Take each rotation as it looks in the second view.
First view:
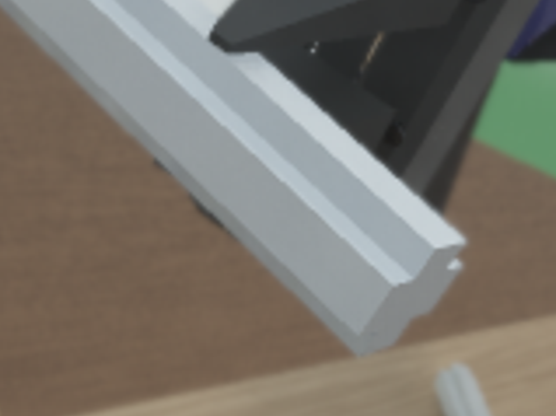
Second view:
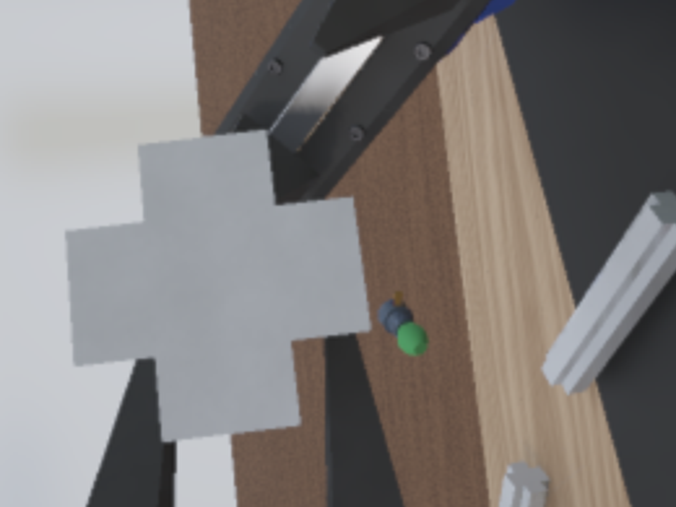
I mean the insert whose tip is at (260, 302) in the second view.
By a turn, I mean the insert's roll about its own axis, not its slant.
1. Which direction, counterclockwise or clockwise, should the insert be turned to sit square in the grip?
Clockwise
